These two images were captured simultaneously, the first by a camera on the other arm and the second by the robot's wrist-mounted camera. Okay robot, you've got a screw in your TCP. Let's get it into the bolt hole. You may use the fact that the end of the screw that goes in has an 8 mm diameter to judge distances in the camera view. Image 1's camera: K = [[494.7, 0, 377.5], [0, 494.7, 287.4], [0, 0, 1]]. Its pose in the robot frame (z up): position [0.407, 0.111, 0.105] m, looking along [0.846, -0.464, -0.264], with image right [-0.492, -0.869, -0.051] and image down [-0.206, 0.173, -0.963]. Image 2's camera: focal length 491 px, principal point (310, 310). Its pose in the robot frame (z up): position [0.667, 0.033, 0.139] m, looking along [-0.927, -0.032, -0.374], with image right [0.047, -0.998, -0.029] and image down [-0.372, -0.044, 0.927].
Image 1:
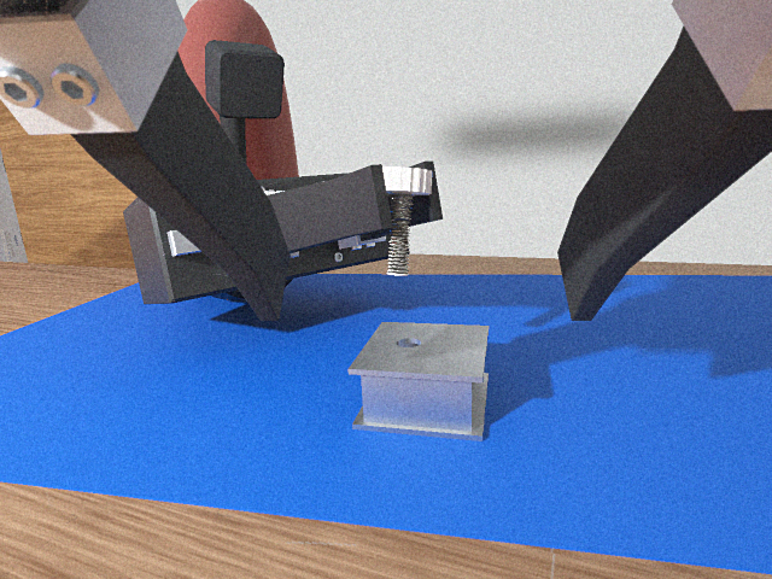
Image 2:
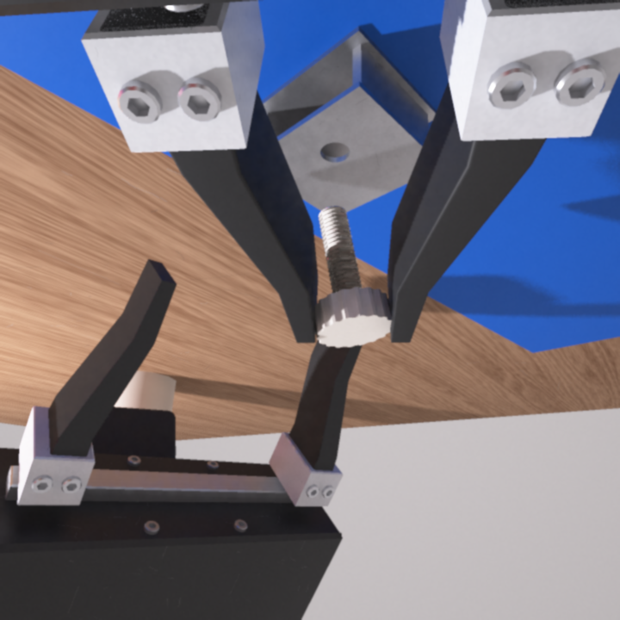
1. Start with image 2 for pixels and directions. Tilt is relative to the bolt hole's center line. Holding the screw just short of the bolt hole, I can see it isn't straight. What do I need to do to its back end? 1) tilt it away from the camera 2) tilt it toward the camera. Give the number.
1
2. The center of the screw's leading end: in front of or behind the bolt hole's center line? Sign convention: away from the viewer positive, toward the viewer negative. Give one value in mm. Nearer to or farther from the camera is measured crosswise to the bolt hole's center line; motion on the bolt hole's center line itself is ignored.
-4
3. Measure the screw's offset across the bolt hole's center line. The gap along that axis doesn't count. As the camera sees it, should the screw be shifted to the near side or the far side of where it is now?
the far side
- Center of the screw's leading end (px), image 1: (397, 274)
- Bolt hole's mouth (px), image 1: (408, 342)
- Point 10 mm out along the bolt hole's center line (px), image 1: (407, 316)
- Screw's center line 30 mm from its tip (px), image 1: (403, 187)
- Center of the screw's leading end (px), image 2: (332, 214)
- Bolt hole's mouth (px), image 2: (335, 152)
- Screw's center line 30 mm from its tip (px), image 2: (351, 311)
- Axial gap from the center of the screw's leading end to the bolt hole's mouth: 25 mm
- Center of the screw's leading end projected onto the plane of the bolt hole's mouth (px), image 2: (333, 143)
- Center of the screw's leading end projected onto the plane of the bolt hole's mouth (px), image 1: (400, 339)
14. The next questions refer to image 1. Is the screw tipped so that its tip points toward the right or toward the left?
Its tip points toward the left.
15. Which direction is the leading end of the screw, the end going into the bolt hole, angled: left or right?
left
